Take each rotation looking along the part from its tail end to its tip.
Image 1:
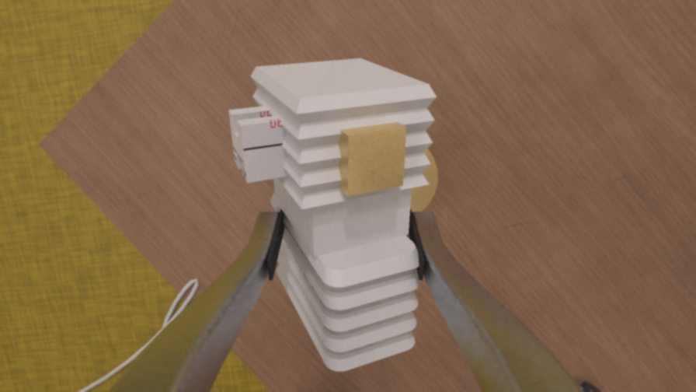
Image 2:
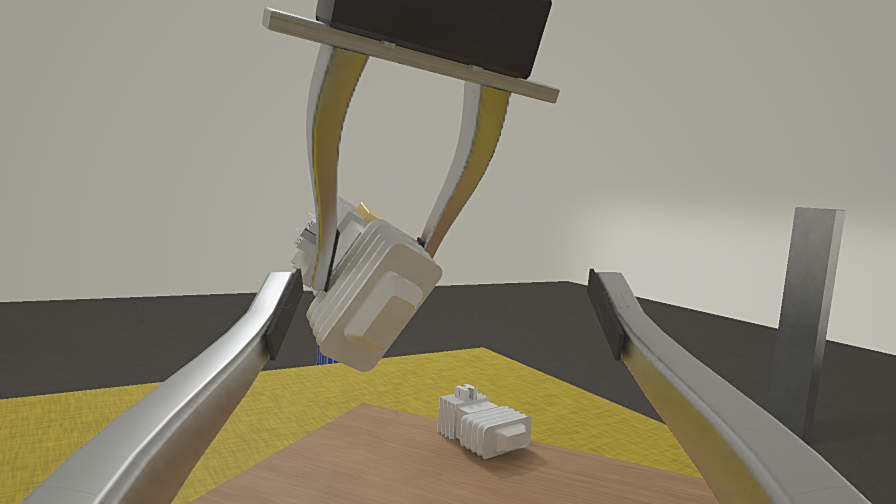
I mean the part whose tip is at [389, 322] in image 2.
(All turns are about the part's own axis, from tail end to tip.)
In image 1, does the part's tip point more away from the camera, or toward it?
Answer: Away
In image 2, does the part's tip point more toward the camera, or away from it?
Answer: Toward
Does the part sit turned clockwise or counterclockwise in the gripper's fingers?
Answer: Counterclockwise
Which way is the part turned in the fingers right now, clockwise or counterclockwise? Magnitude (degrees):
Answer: 24° counterclockwise
